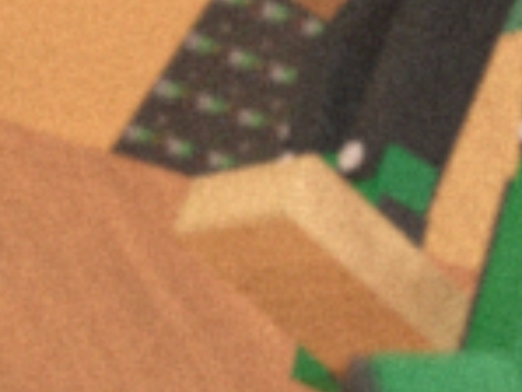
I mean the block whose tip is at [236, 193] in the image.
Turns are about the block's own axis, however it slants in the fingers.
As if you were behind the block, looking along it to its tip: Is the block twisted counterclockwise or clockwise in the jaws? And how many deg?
clockwise, 5°
